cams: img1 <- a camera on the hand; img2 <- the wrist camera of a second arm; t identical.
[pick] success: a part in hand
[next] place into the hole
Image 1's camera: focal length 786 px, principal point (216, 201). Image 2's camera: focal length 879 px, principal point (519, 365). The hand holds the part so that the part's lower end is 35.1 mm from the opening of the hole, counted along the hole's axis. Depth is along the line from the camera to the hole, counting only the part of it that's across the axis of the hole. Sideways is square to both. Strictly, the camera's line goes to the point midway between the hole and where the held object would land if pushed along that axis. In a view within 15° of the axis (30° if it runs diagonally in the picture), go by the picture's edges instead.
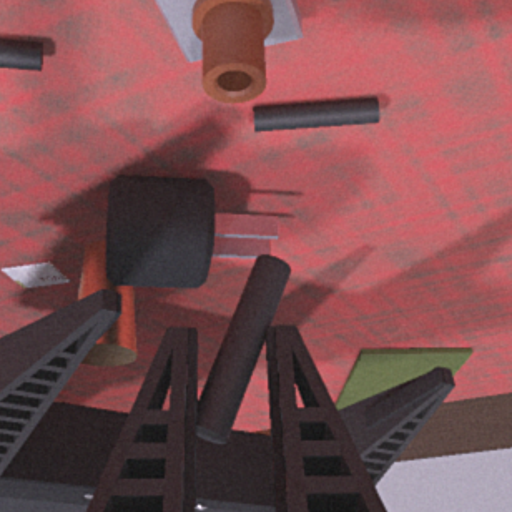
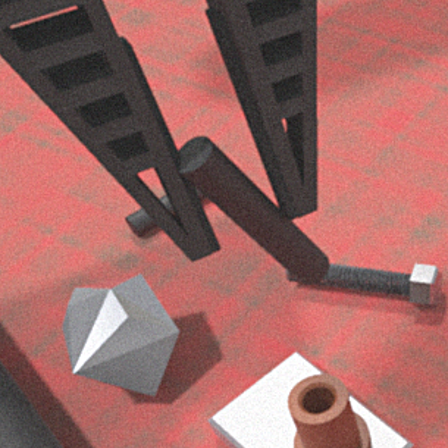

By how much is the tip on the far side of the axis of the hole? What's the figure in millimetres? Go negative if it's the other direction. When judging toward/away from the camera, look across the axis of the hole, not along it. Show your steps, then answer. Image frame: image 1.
Image 1: tip at (273, 265), hole at (234, 83)
Image 2: tip at (313, 268), hole at (317, 398)
Let g be the gap along the axis, d the offset away from image 1's camera, and s the offset to the right in image 1
s ≈ 5.5 mm
In image 1 it looks 29.1 mm out along the axis: 0.78 g + 0.62 d - 0.02 s = 29.1
In image 2 it looks 19.8 mm out along the axis: 0.6 g - 0.78 d + 0.16 s = 19.8
Solving: g = 35.2 mm, d = 2.8 mm
Final answer: 2.8
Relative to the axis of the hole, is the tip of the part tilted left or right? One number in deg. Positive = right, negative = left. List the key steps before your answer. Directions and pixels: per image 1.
Tip at (273, 265)
20 mm back along its center line: (229, 376)
If it were straight, that would be at (279, 387)
The difference has a component of 49.5 px left
At about 6.74 px/mm, that's 49.5 / 6.74 = 7.3 mm
Its rear end leans asin(7.3 / 20) = 21° that way, so its tip points right
Final answer: 21
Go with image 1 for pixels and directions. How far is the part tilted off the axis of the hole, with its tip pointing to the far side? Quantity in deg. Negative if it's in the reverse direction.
4
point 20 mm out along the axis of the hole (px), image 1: (236, 178)
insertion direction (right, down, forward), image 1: [-0.01, -0.87, 0.50]
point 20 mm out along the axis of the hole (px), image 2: (294, 332)
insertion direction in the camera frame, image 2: [0.01, 0.60, 0.80]
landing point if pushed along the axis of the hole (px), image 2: (349, 394)
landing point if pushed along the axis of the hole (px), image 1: (264, 91)
